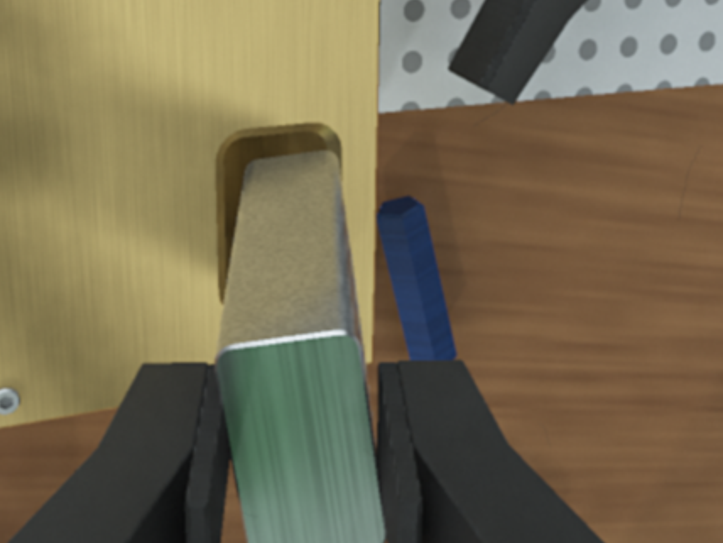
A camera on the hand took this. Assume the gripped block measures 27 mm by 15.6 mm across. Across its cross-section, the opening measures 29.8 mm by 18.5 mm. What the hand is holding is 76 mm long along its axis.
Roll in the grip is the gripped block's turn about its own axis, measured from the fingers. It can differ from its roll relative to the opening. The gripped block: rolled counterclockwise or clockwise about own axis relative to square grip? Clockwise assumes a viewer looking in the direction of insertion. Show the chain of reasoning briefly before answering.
Across its tip, its midline runs from [255, 237] to [347, 225]
Square in the fingers, that would run from [255, 231] to [348, 231]
So it's rolled about 8° counterclockwise
Final answer: Counterclockwise

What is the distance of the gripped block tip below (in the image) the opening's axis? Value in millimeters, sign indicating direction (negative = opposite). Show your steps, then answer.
Tip at [301, 231], opening at [280, 221]
Gap along the axis ≈ 3.6 mm
Pushed straight in, it lands at [294, 224]
Its miss has a component of 4.7 px down in the image
Scale that way ≈ 5.53 px/mm
Offset = 4.7 / 5.53 = 0.8 mm
Final answer: +0.8

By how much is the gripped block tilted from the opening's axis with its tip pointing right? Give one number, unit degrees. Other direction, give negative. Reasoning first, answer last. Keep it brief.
Tip at [301, 231]
50 mm back along its center line: [302, 354]
If it were straight, that would be at [435, 352]
The difference has a component of 125.2 px left
At about 7.17 px/mm, that's 125.2 / 7.17 = 17.5 mm
Its tail end leans asin(17.5 / 50) = 20° that way, so its tip points right
Final answer: +20

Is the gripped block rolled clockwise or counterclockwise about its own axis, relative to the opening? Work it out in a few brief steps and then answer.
Across its tip, its midline runs from [255, 237] to [347, 225]
Matched to the opening, that would run from [255, 231] to [348, 231]
So it's rolled about 8° counterclockwise
Final answer: Counterclockwise
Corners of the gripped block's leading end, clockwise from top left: [243, 161], [337, 147], [358, 299], [268, 311]
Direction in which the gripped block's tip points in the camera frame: [-0.02, -0.30, 0.95]
